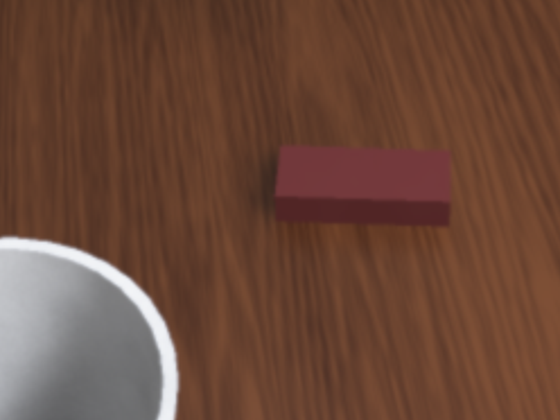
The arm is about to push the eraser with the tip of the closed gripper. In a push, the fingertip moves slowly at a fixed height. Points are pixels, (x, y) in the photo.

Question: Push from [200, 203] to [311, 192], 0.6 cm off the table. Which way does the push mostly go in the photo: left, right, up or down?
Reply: right

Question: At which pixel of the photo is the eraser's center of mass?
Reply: [364, 185]

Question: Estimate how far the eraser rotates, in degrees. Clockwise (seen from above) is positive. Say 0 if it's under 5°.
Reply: 0
